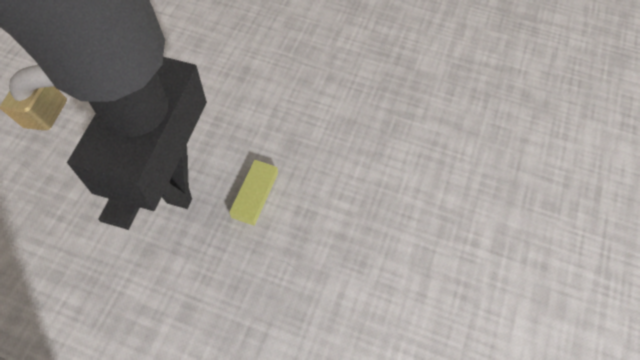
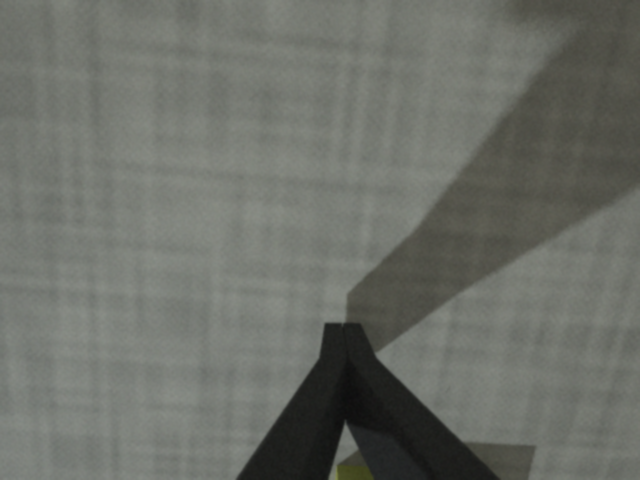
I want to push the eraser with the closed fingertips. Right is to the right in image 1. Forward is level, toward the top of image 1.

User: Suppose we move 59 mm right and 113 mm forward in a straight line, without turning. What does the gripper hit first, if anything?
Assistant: Nothing
